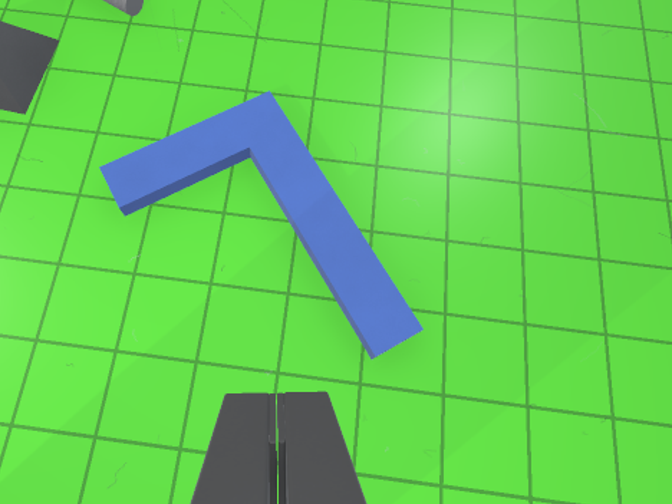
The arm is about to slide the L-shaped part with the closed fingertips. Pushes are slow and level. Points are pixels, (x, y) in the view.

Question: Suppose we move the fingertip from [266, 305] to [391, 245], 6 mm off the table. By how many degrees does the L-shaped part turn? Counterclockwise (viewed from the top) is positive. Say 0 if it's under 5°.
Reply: 26
